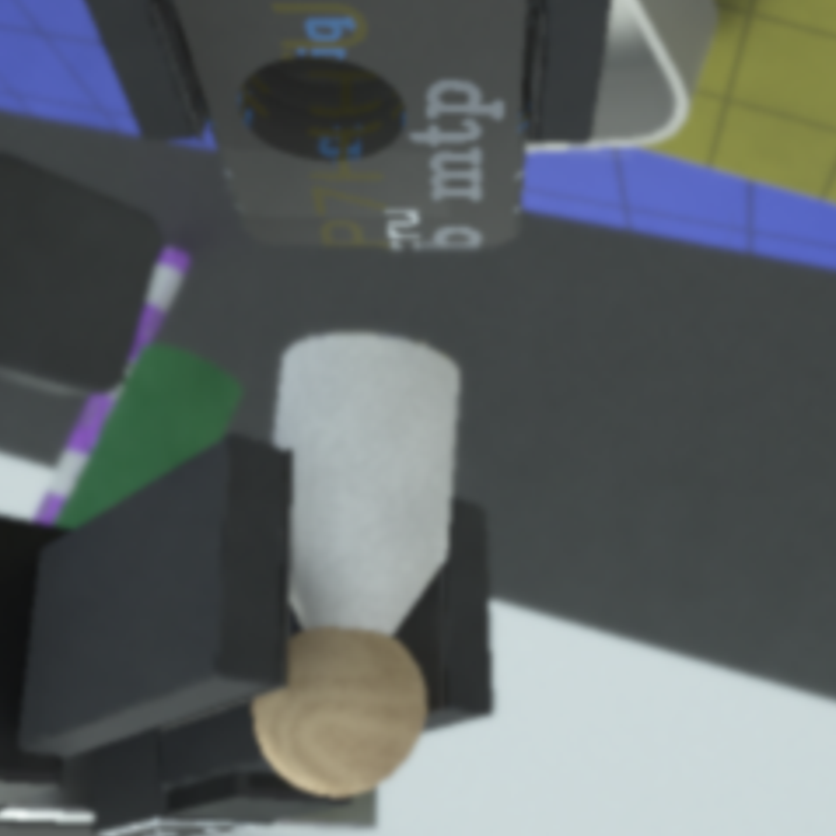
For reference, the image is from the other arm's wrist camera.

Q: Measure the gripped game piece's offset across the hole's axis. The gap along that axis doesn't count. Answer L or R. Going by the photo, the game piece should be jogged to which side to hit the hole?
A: L
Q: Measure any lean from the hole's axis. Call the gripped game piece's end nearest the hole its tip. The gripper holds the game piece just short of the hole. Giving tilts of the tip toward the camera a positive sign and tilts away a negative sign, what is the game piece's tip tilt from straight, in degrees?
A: +4.6°
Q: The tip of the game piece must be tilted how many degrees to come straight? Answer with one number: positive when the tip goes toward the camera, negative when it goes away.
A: -4.6°
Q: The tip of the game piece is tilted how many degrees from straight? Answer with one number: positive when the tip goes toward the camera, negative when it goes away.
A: +4.6°
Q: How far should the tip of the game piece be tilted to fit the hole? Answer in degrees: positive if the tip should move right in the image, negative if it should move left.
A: -2.7°
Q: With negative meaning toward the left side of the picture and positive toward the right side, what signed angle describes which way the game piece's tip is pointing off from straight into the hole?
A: +2.7°
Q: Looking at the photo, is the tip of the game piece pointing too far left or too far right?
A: It's pointing too far right.
